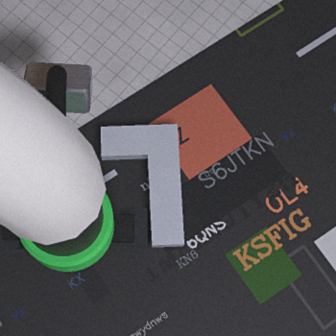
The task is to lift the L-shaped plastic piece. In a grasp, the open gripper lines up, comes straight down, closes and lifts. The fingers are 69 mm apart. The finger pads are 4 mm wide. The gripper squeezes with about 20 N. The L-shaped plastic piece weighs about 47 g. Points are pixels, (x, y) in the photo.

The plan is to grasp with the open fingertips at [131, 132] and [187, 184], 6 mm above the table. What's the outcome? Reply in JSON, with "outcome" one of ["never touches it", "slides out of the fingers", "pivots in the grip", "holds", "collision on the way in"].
{"outcome": "collision on the way in"}
